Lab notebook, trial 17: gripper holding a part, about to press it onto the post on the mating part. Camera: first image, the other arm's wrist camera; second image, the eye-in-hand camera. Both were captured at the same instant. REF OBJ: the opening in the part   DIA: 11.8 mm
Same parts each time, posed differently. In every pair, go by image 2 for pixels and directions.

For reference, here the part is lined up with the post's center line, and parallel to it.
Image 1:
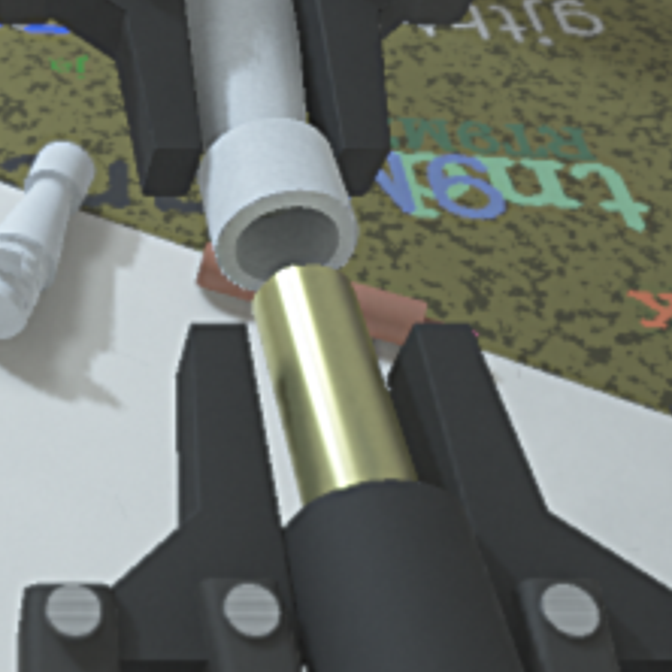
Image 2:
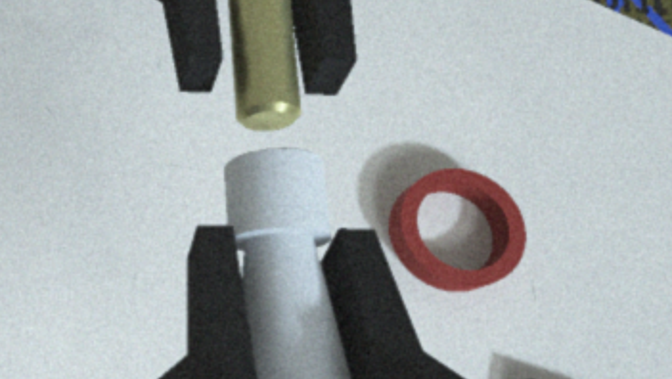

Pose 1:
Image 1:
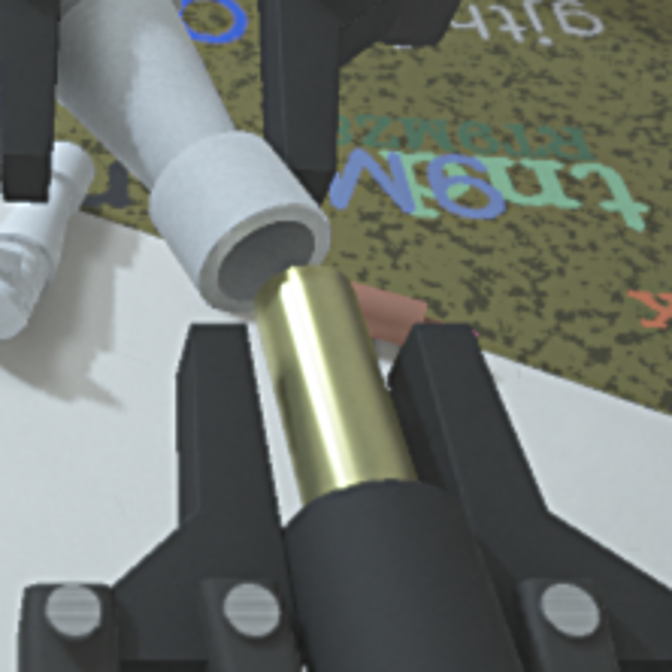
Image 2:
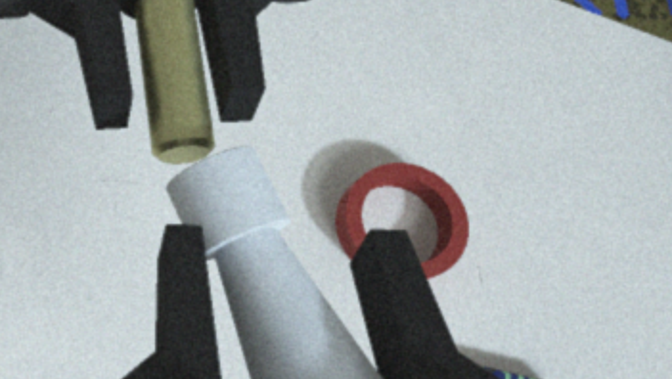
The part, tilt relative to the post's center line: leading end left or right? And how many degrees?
Left, 16.7°
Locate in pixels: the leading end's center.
(209, 168)
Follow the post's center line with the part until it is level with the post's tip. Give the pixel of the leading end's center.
(206, 150)
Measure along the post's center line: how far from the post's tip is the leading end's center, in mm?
3.4 mm

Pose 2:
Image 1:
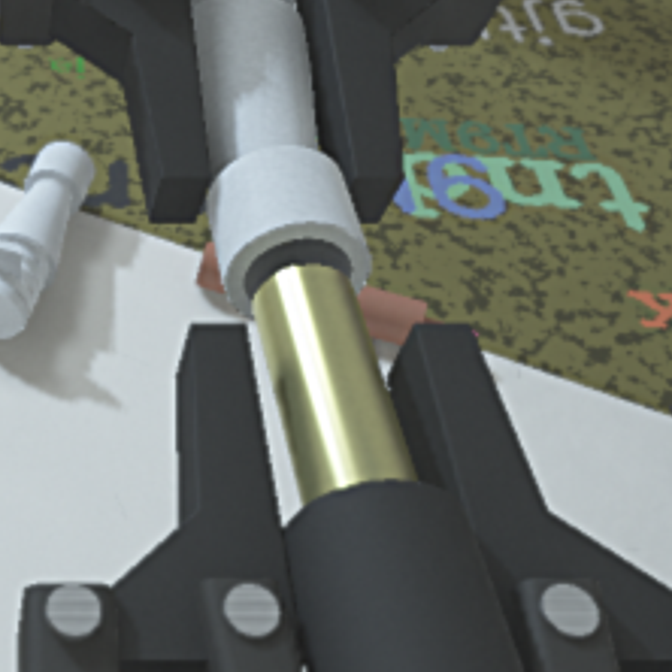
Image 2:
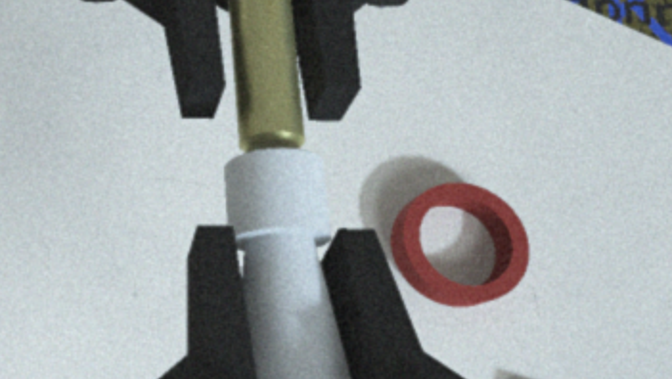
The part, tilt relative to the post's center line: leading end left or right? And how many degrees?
Right, 0.2°
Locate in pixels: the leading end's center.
(272, 164)
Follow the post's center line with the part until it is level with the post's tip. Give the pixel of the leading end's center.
(271, 149)
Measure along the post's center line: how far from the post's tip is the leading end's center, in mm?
2.7 mm

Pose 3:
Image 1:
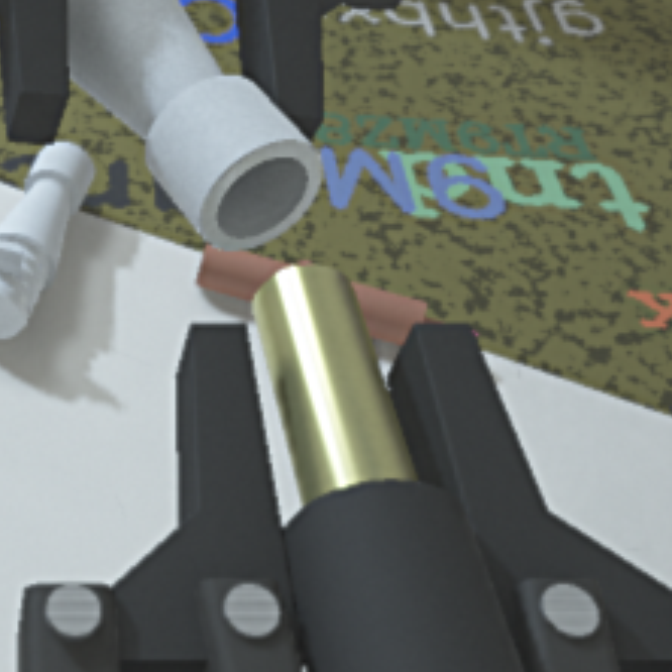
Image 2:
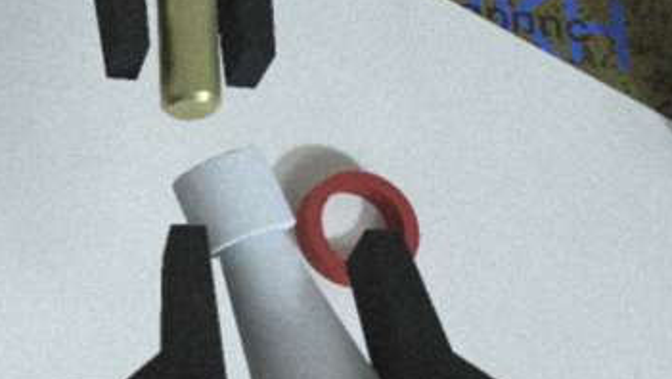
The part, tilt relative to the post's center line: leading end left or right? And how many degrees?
Left, 19.8°
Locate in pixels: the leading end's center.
(215, 167)
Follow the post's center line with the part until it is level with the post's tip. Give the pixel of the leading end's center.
(212, 103)
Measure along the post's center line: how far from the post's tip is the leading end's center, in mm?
12.0 mm
